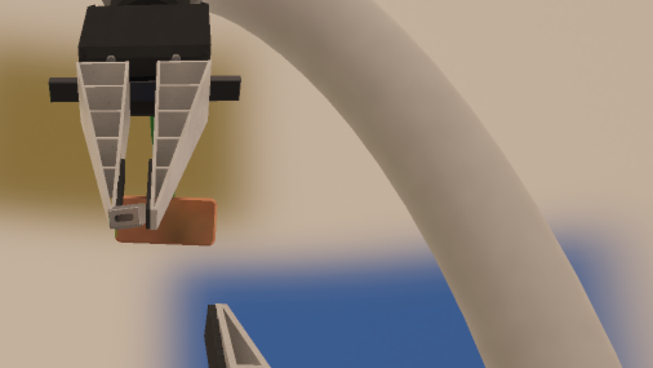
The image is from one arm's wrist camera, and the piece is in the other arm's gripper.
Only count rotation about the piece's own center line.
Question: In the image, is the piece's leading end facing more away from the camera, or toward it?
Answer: Toward
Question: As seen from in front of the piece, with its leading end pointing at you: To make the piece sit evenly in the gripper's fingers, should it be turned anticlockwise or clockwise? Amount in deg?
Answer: 7 deg clockwise
